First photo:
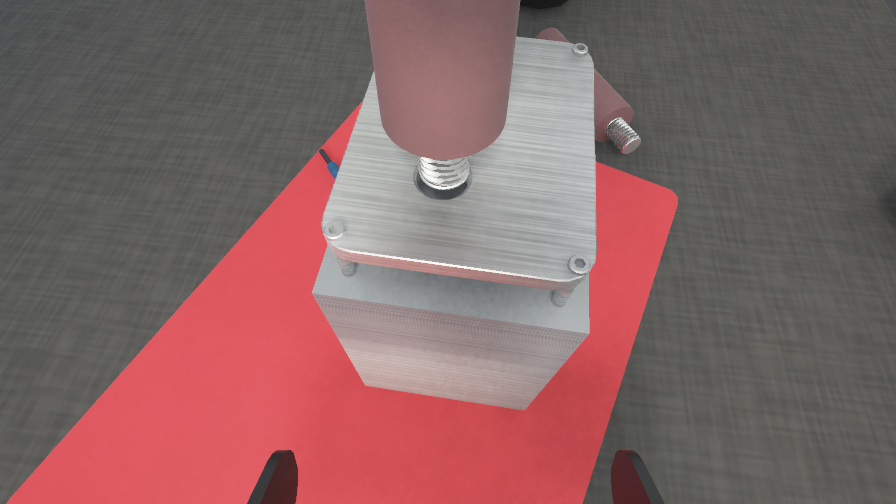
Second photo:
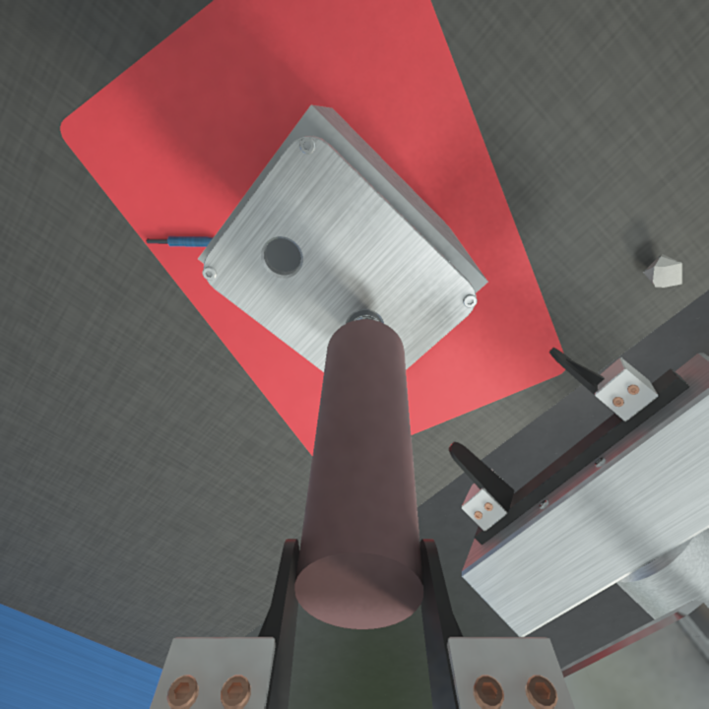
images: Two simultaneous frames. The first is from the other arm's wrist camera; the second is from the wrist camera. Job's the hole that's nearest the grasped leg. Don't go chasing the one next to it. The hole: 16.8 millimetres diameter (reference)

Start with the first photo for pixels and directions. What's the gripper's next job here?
It's lined up and straight, so push it straight in.
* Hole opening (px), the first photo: [442, 176]
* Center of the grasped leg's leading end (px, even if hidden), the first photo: [444, 171]
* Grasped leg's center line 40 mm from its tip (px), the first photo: [443, 56]
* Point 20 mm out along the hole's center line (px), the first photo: [443, 128]
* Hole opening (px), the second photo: [364, 327]
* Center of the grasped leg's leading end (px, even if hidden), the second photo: [366, 329]
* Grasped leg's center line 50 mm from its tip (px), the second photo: [364, 389]
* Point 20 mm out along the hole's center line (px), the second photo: [364, 346]
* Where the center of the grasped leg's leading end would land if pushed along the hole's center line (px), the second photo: [366, 327]
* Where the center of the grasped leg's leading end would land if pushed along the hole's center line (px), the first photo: [444, 177]
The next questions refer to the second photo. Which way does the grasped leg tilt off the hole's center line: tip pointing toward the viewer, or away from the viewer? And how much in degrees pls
Toward, 0.9 degrees
